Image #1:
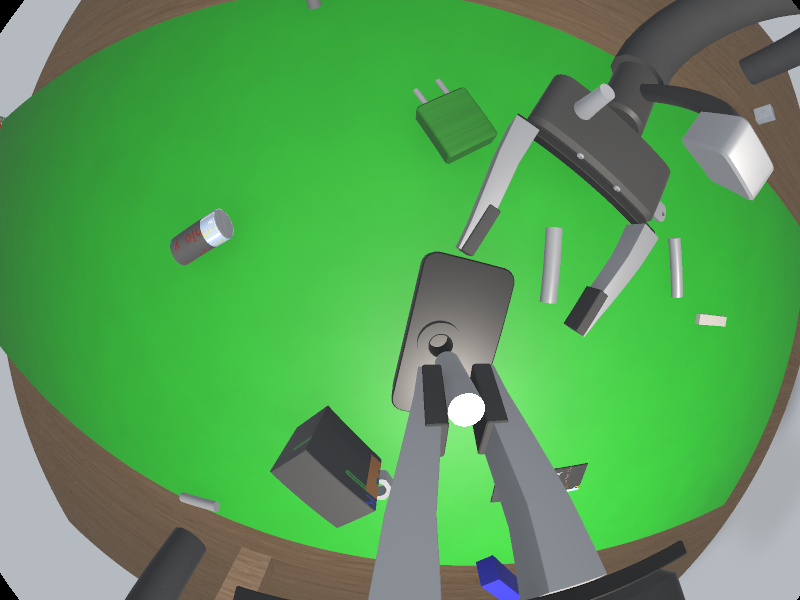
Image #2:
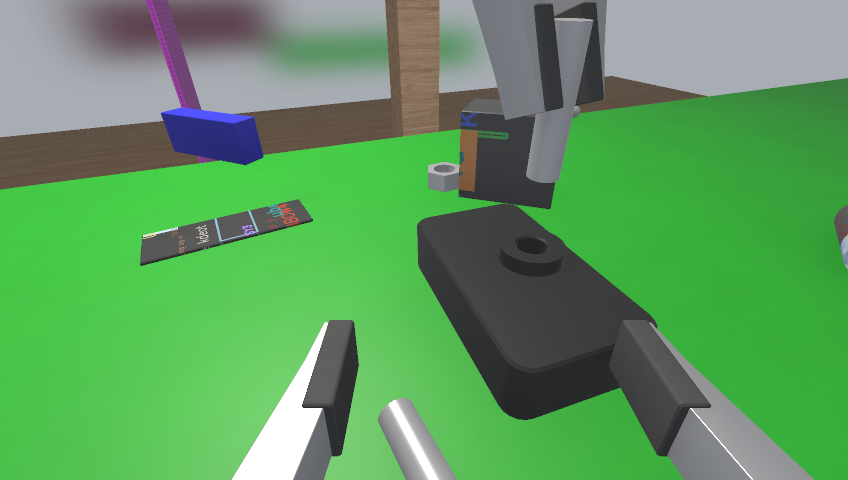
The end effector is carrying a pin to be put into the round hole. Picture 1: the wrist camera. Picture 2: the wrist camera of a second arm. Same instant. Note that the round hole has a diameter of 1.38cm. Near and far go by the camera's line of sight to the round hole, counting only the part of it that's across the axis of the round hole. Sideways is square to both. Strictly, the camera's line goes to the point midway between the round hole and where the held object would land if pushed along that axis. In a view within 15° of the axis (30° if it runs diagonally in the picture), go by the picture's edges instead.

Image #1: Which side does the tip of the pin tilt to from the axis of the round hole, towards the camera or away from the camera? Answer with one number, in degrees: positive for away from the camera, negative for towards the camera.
2
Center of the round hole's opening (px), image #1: (440, 345)
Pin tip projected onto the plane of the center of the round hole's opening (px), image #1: (440, 345)
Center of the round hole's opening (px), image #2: (532, 244)
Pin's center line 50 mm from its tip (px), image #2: (568, 38)
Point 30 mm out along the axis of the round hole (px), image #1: (446, 361)
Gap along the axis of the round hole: 33 mm
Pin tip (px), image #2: (542, 176)
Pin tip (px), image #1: (447, 363)
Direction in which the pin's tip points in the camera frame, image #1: [0.00, -0.11, 0.99]
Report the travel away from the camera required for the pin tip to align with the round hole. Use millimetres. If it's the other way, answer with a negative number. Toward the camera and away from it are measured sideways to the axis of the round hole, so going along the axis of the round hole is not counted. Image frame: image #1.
0
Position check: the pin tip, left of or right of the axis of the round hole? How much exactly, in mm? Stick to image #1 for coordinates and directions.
0 mm
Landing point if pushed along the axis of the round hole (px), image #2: (532, 244)
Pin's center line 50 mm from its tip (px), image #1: (464, 403)
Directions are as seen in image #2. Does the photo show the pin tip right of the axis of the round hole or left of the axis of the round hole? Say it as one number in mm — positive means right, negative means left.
0
